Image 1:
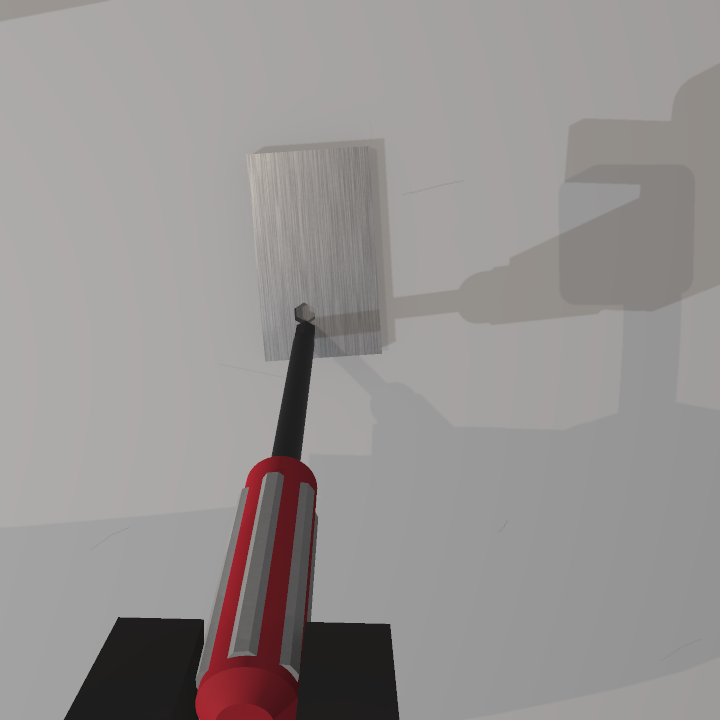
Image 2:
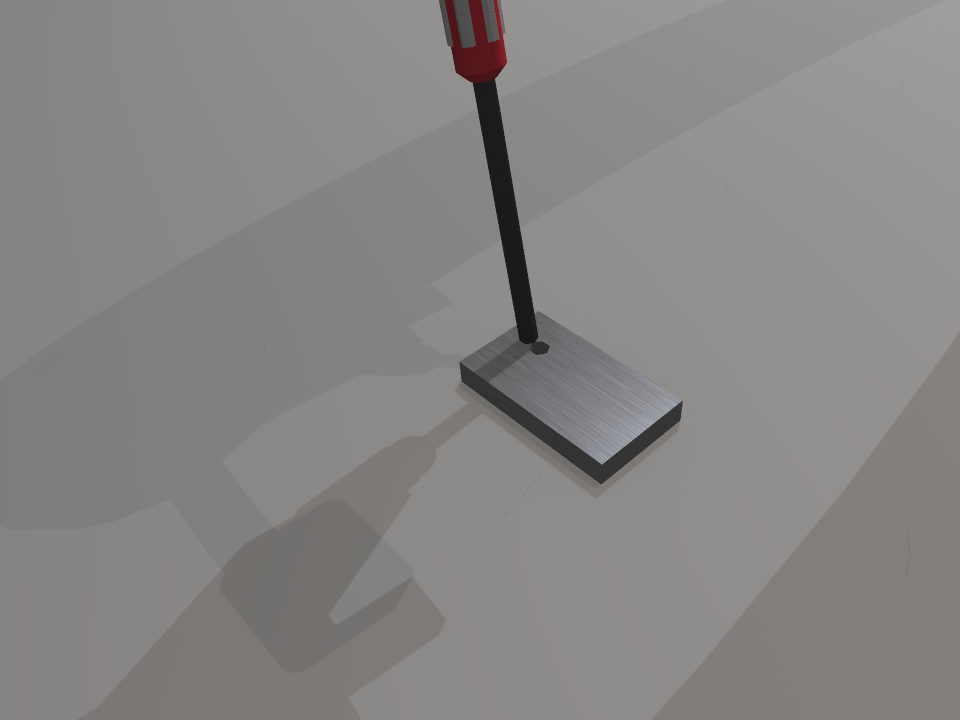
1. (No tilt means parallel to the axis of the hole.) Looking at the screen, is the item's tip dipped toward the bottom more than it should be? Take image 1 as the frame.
No

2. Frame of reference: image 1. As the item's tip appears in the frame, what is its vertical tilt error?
Tip tilted up

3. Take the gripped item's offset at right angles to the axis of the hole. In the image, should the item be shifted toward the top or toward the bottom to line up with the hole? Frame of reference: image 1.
Toward the top

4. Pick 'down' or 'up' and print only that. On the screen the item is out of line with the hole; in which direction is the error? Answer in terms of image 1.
down

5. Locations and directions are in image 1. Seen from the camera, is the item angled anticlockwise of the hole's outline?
No

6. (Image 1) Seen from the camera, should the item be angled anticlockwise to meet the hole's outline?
Yes

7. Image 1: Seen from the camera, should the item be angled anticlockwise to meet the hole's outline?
Yes
